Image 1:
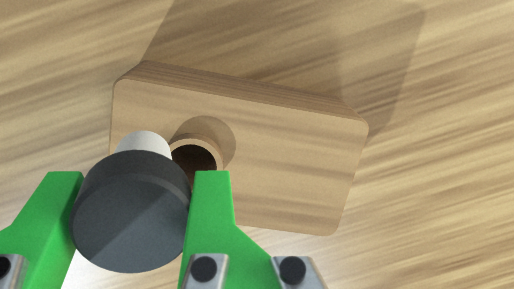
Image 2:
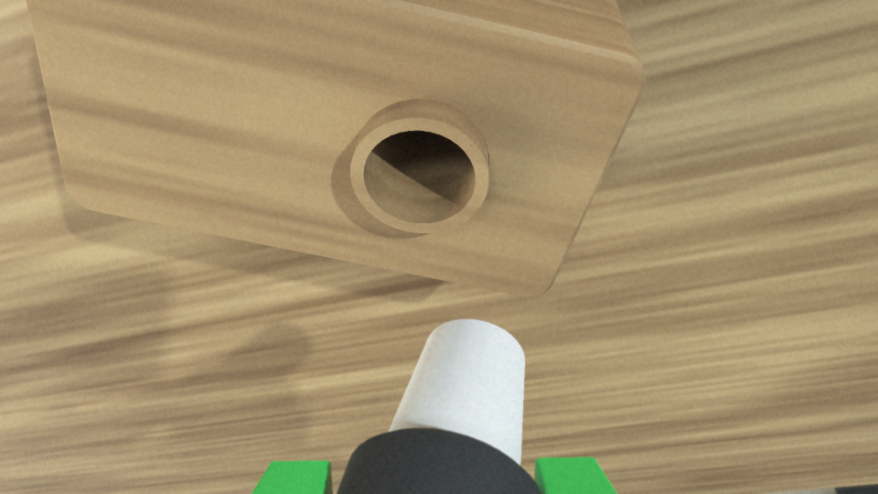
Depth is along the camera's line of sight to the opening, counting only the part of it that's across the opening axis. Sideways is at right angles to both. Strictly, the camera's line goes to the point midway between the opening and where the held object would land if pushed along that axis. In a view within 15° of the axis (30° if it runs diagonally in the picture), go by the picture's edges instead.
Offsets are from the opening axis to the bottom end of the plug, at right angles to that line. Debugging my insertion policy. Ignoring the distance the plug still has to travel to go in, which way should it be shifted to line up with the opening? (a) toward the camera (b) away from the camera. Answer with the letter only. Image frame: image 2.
a

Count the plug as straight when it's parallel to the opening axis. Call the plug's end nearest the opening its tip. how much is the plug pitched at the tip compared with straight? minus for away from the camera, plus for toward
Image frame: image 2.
-2.7°

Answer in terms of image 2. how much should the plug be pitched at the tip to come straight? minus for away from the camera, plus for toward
+2.7°

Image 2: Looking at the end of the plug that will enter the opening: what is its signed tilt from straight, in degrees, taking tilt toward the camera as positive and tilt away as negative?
-2.7°

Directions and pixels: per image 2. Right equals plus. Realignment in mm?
-10.9 mm

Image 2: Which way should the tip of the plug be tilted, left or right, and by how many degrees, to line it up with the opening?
Left, 8.7 degrees

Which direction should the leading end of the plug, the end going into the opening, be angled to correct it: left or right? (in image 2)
left

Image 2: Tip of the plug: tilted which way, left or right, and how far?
8.7° to the right
